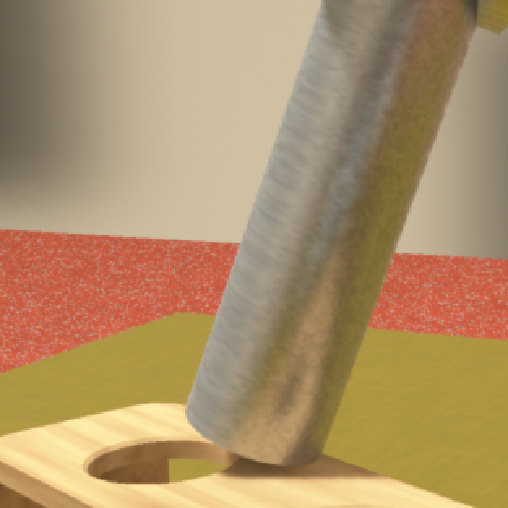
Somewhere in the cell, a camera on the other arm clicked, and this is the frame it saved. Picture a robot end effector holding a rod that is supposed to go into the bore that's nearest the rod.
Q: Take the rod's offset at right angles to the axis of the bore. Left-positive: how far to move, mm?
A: 19.3 mm

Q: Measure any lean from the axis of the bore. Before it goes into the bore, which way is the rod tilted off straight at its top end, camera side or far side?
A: Camera side

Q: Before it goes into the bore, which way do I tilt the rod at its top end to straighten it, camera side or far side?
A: Far side

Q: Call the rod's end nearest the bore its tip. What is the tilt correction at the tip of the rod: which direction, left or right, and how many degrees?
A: Right, 20°

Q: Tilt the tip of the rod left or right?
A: Right

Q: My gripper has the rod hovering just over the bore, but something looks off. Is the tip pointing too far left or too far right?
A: Too far left.
